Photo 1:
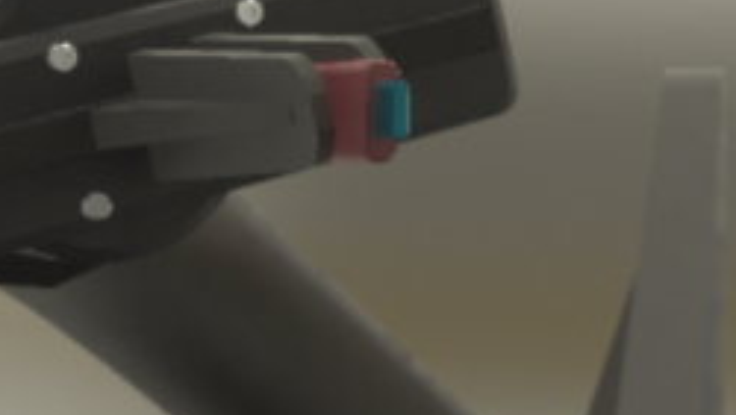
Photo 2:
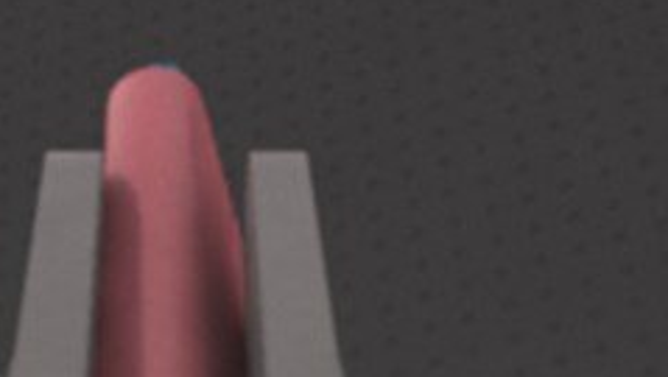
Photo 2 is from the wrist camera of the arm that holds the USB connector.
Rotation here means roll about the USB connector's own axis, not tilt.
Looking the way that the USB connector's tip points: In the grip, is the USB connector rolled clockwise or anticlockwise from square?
anticlockwise

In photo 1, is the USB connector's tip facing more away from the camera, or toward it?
toward

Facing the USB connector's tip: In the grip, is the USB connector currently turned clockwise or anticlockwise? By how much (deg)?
clockwise, 15°
